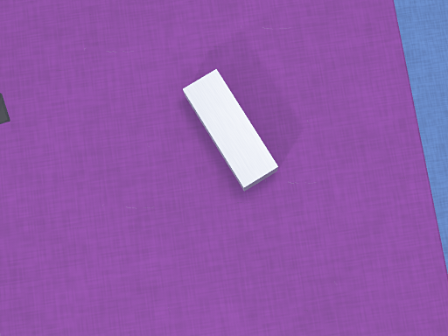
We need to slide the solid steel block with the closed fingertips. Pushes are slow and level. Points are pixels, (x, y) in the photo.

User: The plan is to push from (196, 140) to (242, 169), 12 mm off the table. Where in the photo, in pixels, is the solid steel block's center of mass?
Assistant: (230, 130)

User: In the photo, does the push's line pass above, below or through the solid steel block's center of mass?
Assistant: Below it

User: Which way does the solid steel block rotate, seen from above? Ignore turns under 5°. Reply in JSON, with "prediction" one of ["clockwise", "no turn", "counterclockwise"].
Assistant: {"prediction": "counterclockwise"}
